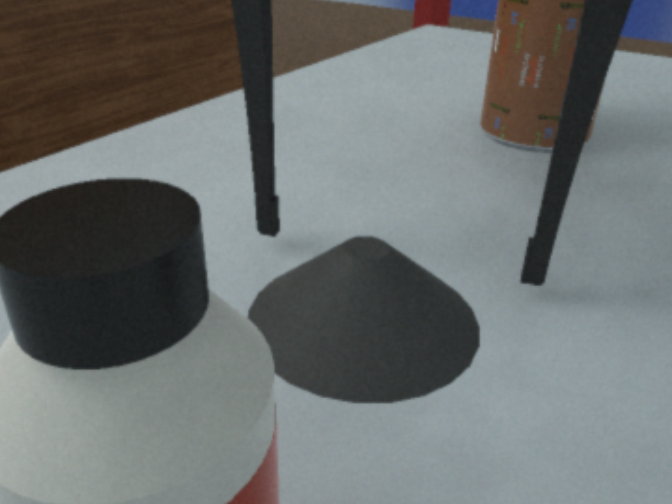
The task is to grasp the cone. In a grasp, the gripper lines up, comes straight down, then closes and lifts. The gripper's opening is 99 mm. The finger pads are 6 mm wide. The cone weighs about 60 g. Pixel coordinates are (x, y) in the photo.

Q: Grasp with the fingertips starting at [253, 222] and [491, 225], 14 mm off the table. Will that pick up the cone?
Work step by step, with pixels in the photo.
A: Way in: clear.
Between the pads: nothing. They close 18 mm to the side of it.
Answer: No.
